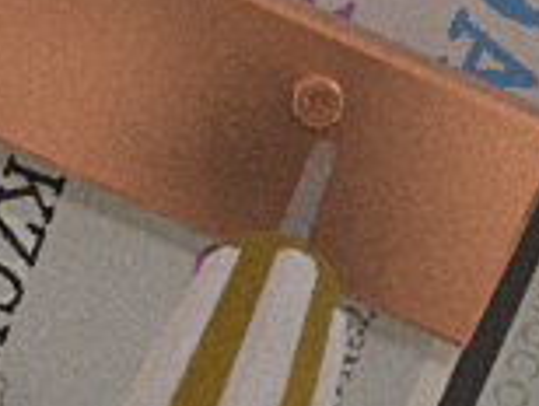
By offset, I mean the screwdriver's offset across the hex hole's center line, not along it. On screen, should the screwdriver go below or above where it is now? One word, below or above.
above
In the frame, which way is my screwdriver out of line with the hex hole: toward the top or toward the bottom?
bottom
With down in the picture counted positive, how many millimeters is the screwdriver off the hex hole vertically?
4.4 mm
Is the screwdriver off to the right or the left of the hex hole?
It's off to the right.
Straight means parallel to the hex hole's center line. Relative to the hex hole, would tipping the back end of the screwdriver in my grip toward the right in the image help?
Yes
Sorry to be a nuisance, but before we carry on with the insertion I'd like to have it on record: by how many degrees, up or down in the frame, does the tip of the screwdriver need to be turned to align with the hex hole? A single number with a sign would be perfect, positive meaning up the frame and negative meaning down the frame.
+1.7°
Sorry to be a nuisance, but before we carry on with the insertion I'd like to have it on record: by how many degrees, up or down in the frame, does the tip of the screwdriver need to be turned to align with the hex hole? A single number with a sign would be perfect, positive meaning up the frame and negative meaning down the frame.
+1.7°
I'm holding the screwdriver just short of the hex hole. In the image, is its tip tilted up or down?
Down
